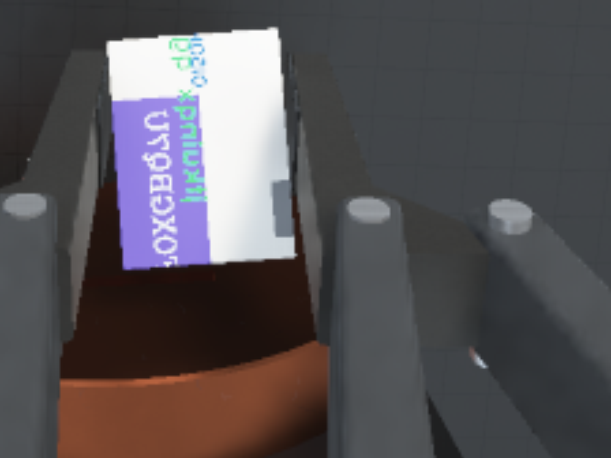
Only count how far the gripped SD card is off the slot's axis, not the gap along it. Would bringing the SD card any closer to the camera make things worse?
Yes

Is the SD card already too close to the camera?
Yes

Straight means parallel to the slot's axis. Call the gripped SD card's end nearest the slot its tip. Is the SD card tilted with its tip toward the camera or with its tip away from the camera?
It's tilted 14° with its tip toward the camera.

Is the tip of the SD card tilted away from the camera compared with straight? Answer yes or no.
no

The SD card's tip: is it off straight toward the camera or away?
Toward, by 14°.

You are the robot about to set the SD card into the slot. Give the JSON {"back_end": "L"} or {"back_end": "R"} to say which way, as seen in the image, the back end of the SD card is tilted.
{"back_end": "L"}

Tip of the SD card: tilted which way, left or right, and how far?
2° to the right

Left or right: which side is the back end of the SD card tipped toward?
Left

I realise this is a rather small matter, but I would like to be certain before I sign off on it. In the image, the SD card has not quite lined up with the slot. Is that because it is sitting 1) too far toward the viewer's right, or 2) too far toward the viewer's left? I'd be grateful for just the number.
1
